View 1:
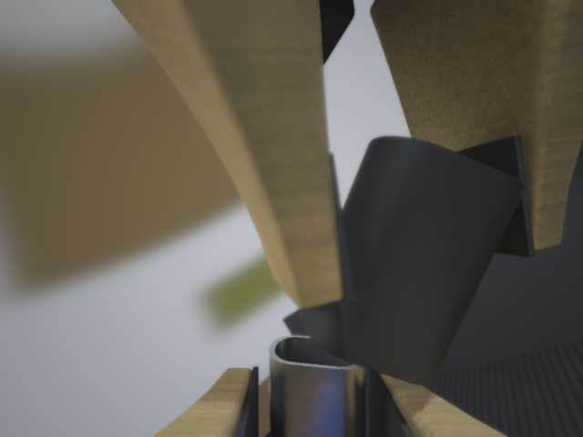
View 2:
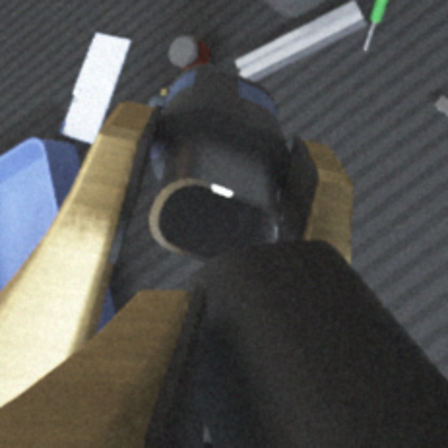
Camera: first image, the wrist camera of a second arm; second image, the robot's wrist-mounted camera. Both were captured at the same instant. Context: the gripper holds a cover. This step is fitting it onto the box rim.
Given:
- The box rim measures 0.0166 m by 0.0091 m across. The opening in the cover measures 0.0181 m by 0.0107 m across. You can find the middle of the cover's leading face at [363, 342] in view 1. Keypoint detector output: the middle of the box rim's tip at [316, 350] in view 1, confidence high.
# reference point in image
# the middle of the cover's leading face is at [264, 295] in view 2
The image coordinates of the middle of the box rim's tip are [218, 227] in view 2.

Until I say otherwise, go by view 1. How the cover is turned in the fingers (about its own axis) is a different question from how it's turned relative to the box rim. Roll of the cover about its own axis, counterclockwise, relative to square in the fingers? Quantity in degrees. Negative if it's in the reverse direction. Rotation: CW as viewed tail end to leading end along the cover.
-14

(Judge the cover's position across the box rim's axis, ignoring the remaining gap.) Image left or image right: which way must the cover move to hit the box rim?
Image left

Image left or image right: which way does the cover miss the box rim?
Image right

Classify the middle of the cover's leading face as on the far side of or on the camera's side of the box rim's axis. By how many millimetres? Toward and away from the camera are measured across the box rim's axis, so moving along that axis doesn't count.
Camera's side, 3.4 mm

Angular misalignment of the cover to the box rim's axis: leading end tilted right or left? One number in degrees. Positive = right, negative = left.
-22

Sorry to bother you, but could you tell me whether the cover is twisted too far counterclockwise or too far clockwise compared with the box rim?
Counterclockwise

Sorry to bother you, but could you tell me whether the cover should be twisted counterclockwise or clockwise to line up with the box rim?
Clockwise
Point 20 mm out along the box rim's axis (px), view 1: [316, 236]
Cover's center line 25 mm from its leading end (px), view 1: [429, 190]
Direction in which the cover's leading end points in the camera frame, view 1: [-0.36, 0.93, 0.09]
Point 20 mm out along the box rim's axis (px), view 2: [214, 350]
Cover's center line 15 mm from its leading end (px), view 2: [331, 410]
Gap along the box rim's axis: 4.0 mm
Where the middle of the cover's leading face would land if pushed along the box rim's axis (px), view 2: [262, 275]
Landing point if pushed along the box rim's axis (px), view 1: [362, 367]
